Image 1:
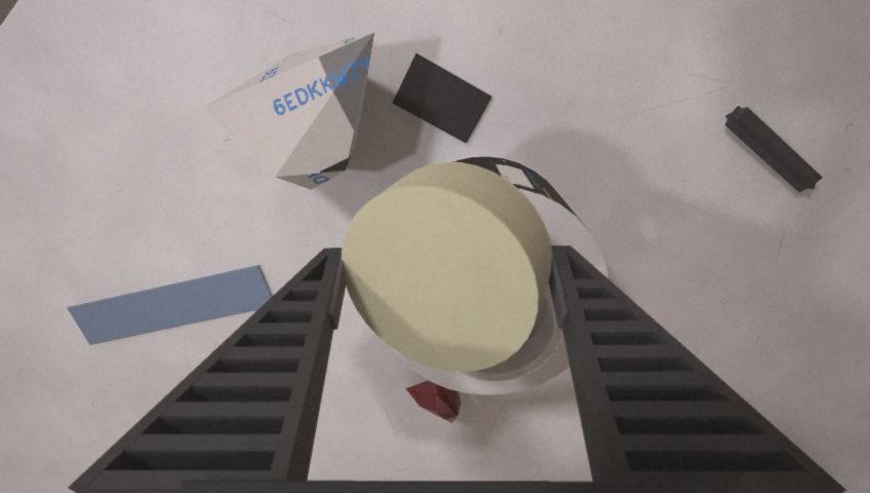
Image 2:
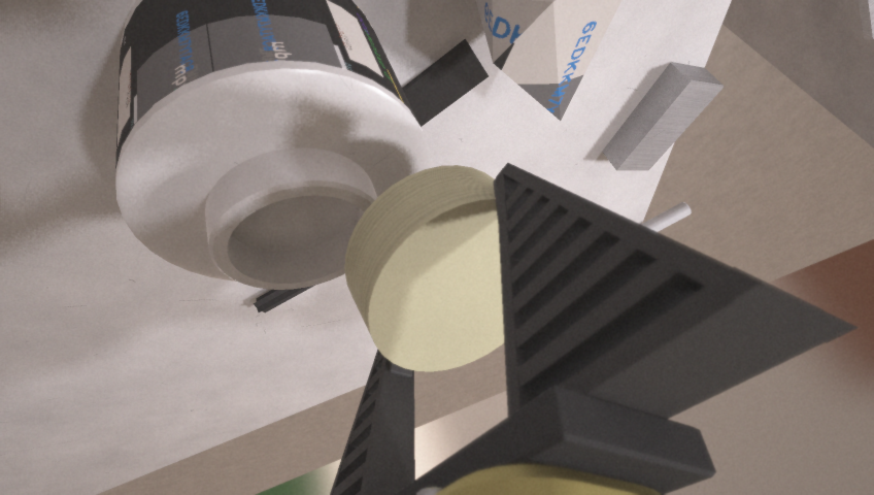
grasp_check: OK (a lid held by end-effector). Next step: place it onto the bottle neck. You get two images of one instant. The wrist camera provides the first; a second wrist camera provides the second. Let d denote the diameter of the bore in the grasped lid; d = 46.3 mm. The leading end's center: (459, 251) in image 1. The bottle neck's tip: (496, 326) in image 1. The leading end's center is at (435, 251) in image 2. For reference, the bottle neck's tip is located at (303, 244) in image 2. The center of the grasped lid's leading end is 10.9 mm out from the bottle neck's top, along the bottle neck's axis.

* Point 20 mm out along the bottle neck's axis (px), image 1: (503, 365)
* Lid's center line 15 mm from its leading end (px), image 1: (439, 277)
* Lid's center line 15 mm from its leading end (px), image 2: (460, 282)
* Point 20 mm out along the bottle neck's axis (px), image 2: (318, 308)
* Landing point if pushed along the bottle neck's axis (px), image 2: (422, 221)
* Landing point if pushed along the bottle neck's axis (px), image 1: (457, 237)
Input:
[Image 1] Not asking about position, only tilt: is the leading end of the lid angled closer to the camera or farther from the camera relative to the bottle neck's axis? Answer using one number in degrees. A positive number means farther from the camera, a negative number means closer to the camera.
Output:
-1.2
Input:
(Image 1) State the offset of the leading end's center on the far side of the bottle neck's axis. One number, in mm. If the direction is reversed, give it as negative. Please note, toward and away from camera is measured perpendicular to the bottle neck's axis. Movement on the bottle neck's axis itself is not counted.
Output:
-32.5
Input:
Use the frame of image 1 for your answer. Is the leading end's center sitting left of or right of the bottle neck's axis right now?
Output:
Left
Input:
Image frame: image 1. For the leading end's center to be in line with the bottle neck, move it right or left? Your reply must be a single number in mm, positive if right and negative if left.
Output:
7.6
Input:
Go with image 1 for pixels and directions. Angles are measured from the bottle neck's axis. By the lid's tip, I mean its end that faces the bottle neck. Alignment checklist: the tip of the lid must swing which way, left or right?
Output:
left
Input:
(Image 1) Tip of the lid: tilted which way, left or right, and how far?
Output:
21.2° to the right
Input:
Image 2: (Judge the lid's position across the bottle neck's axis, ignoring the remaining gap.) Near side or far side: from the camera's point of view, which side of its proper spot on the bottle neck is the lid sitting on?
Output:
Far side
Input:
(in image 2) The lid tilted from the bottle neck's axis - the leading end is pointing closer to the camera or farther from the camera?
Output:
Farther
